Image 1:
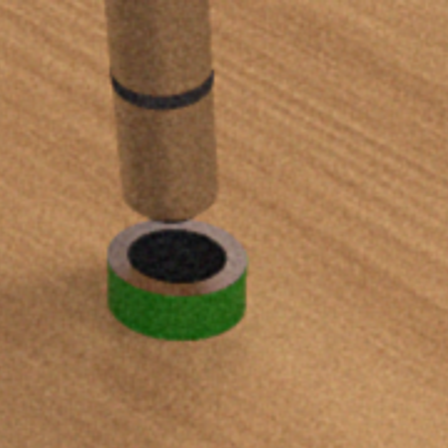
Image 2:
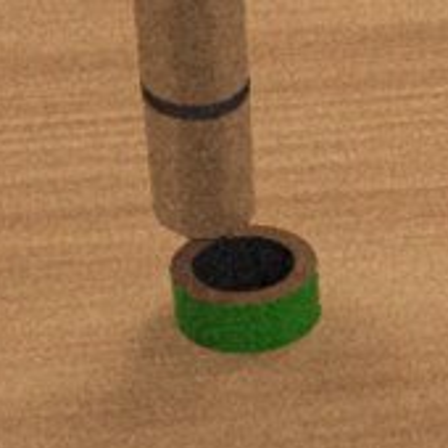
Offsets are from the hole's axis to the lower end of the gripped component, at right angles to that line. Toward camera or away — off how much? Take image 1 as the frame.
2.4 mm away from the camera.

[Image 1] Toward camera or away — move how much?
2.4 mm toward the camera.

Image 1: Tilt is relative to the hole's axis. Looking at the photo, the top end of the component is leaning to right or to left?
left

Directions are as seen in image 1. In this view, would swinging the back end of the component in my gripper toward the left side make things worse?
Yes

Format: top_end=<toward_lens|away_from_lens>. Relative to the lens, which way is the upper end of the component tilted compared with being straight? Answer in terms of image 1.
top_end=toward_lens

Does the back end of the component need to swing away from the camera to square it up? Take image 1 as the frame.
Yes

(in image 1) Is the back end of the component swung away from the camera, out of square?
No
